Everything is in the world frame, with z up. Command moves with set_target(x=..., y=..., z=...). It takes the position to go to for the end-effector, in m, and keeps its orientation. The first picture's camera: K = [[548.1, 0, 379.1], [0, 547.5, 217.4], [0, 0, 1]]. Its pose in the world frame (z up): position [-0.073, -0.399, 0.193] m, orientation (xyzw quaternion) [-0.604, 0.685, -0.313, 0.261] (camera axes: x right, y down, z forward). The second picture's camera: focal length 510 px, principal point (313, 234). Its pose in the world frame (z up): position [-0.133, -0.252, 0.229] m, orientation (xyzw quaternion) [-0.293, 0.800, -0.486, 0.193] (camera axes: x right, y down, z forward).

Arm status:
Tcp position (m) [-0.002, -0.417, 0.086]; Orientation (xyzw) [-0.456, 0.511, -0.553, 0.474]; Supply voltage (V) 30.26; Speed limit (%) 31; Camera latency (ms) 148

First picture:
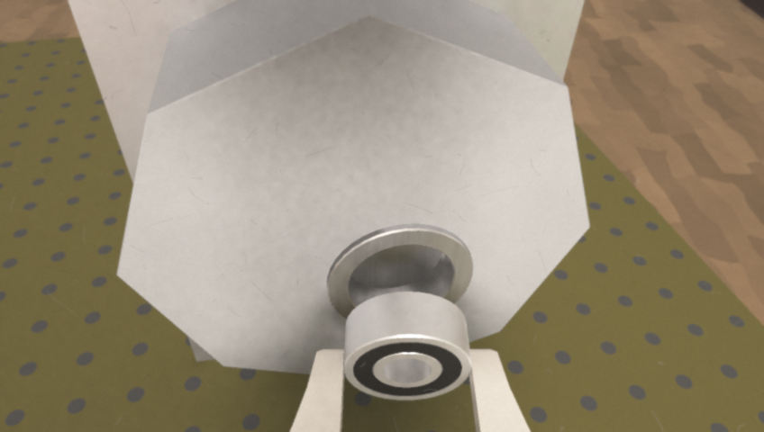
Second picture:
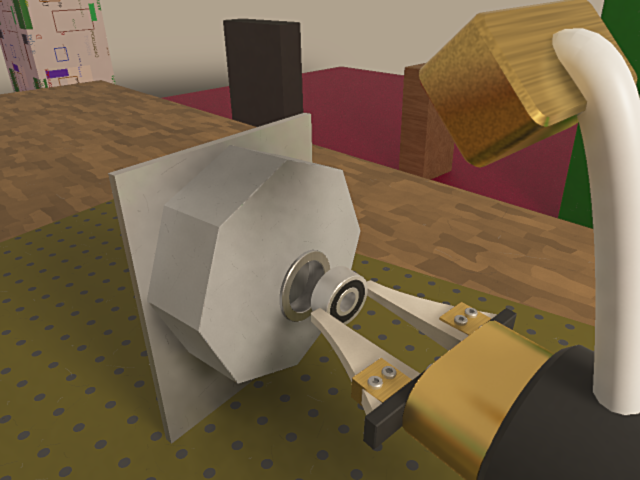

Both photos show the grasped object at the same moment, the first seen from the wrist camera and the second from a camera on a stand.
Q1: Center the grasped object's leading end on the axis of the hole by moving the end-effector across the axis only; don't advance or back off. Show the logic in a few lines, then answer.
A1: Now at [-0.002, -0.417, 0.086]
Move by [0.000, -0.003, -0.006]
x: -0.002 + 0.000 = -0.002
y: -0.417 - 0.003 = -0.420
z: 0.086 - 0.006 = 0.080
So: set_target(x=-0.002, y=-0.420, z=0.080)

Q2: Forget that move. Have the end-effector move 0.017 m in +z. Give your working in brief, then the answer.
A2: Now at [-0.002, -0.417, 0.086]
Move by [0.000, 0.000, 0.017]
x: -0.002 + 0.000 = -0.002
y: -0.417 + 0.000 = -0.417
z: 0.086 + 0.017 = 0.103
So: set_target(x=-0.002, y=-0.417, z=0.103)
